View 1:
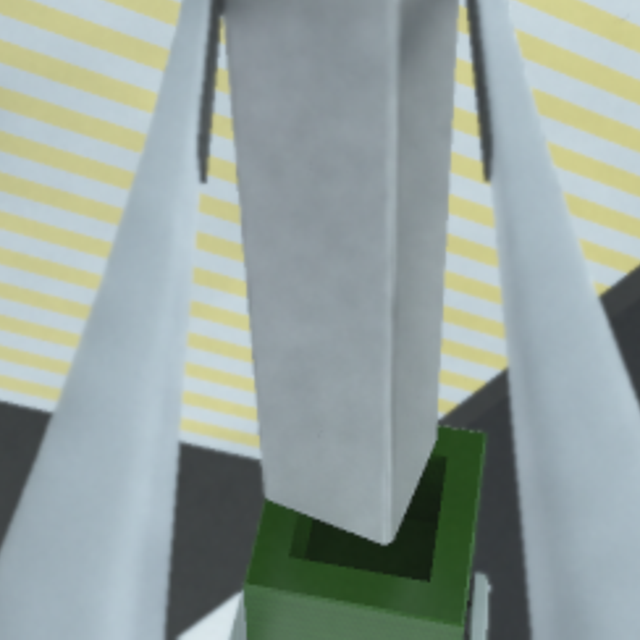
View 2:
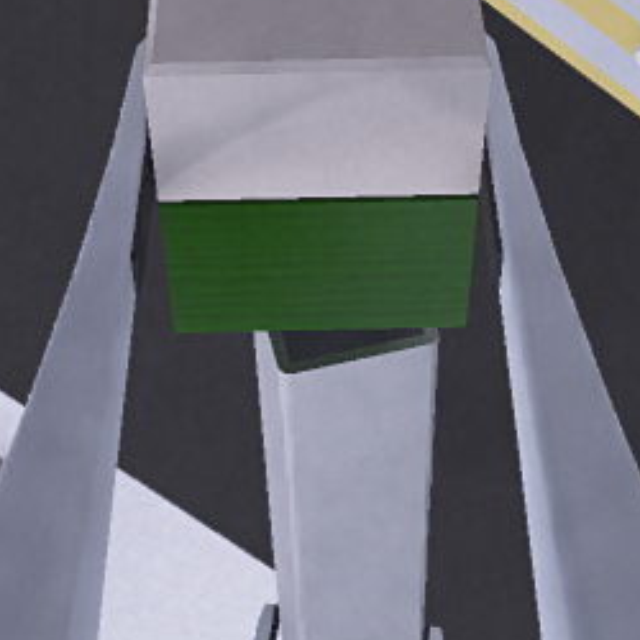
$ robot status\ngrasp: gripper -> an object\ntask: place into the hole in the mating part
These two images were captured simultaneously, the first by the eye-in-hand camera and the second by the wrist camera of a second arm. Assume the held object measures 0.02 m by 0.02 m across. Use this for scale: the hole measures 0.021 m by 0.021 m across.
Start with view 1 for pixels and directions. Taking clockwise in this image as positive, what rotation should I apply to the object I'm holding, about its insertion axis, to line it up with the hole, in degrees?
-13°
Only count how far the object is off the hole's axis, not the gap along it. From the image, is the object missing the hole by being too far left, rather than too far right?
Yes
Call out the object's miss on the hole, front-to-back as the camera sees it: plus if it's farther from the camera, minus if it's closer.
-1 mm
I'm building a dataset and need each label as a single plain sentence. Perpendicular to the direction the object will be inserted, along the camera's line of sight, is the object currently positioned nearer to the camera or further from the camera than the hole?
It is positioned nearer to the camera.
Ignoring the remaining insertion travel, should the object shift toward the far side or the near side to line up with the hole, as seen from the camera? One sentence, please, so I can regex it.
It should shift toward the far side.
